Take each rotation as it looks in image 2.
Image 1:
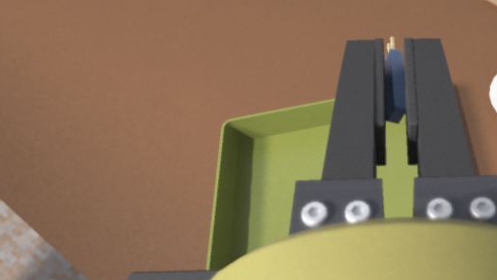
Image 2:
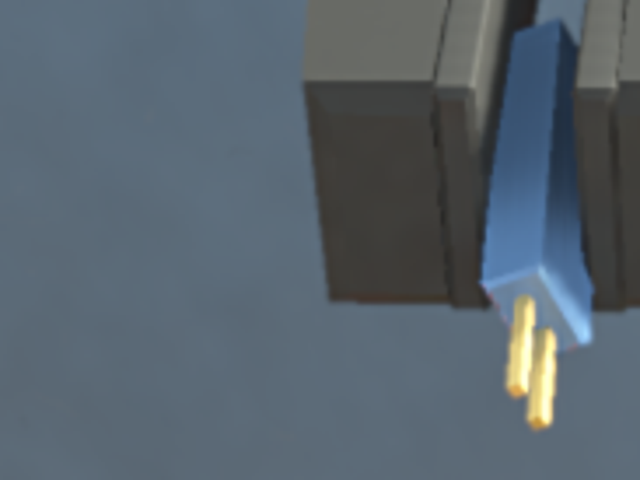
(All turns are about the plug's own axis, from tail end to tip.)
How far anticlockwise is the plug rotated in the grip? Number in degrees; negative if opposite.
22

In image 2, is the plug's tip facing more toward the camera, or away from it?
Toward
